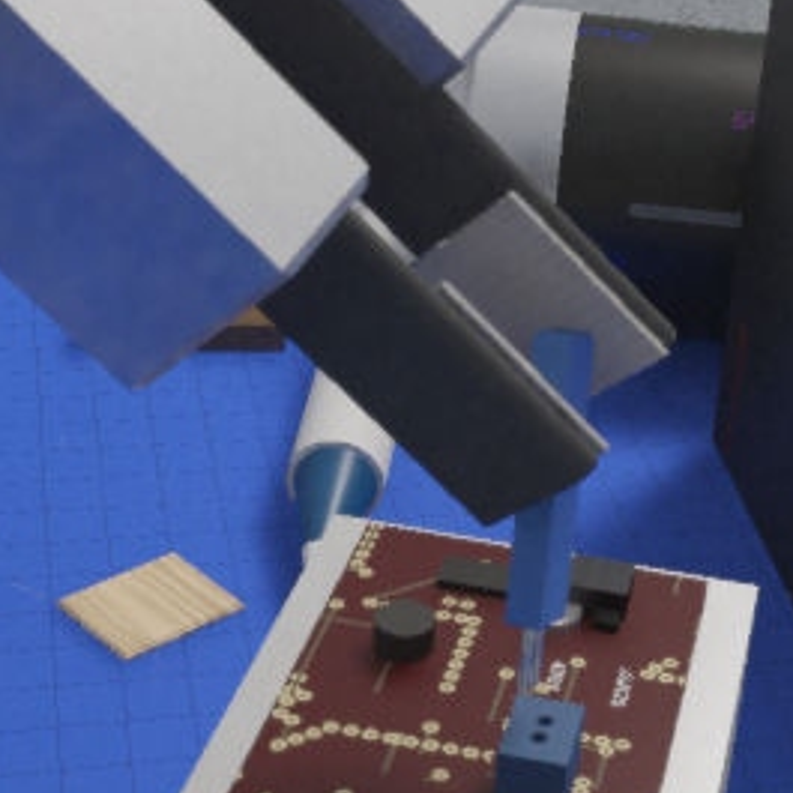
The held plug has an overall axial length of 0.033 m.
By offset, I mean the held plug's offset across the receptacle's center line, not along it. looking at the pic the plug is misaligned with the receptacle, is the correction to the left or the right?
to the right
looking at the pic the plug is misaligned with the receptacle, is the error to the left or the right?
to the left
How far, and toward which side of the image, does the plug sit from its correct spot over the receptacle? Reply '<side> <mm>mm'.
left 1.6mm
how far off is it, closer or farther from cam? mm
farther, 1.3 mm
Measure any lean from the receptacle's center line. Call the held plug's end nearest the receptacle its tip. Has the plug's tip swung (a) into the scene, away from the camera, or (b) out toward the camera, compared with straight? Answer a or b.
b
